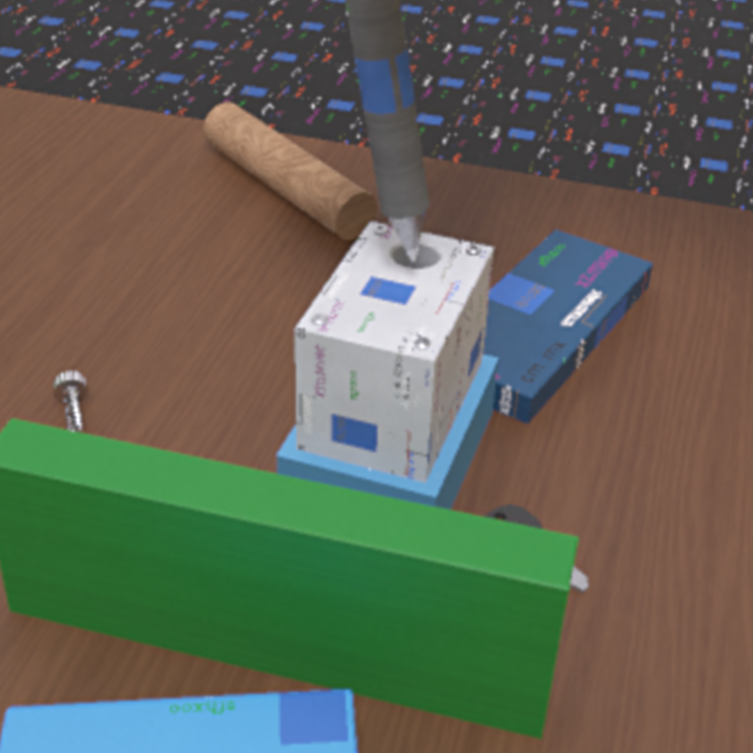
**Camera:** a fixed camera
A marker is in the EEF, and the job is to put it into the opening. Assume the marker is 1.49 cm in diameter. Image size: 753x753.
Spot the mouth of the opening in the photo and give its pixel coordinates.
[416, 254]
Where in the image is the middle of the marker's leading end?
[413, 259]
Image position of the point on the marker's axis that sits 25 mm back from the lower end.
[402, 188]
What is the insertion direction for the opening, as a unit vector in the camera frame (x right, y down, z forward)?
[-0.04, 0.81, 0.59]
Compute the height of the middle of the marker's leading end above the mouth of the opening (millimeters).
8.4
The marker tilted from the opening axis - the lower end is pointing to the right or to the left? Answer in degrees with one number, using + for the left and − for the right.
-10.5
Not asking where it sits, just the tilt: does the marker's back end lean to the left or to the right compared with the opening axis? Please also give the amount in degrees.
10.5° left
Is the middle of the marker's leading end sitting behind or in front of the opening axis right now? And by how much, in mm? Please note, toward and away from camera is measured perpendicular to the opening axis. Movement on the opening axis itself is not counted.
16.6 mm in front
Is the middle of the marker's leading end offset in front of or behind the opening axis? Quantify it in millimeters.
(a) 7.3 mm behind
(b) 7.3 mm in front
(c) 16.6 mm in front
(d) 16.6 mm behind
c
